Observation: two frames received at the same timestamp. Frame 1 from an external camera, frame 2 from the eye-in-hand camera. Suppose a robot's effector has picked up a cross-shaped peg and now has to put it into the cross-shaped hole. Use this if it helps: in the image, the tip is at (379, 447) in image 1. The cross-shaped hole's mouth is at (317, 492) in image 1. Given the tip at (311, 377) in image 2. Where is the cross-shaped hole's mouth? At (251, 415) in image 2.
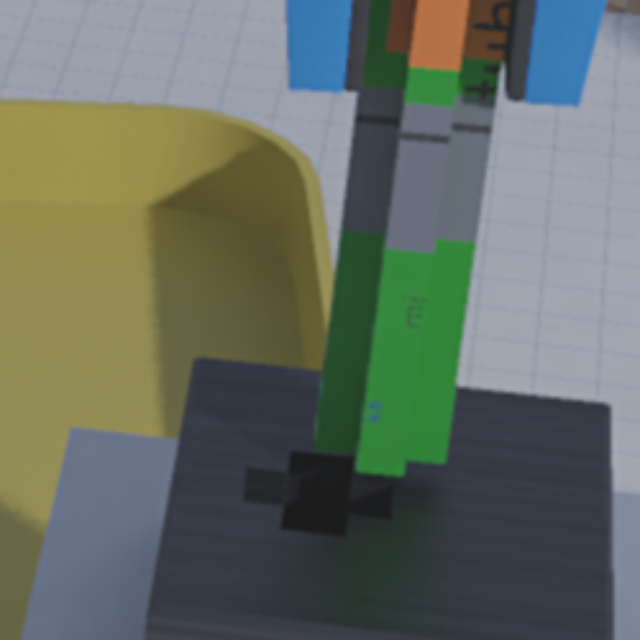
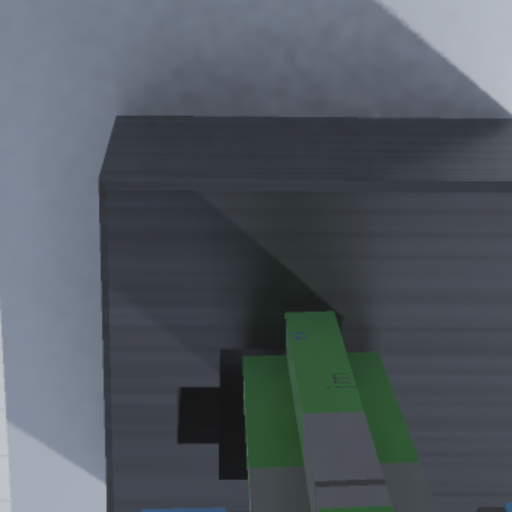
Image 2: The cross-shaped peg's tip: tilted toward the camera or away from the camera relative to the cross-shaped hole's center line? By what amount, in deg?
Away, 9 degrees
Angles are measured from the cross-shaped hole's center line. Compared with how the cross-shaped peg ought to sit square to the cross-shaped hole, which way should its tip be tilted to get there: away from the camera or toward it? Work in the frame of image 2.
Toward it
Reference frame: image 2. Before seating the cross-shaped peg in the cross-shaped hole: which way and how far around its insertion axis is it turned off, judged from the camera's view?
counterclockwise 2°
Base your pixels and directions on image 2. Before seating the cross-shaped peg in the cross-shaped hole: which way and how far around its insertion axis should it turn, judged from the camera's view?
clockwise 2°
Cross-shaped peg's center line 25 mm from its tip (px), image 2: (334, 491)
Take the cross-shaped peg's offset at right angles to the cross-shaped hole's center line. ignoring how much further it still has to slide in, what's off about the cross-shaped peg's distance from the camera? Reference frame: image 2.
it's too close
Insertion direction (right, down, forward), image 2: [-0.01, -0.31, 0.95]
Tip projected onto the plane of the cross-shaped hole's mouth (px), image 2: (309, 364)
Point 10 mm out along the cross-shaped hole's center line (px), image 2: (254, 472)
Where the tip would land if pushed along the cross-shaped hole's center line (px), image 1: (376, 468)
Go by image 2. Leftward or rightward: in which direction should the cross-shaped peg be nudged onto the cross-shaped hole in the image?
Leftward
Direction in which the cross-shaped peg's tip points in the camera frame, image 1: [-0.03, 0.91, 0.41]
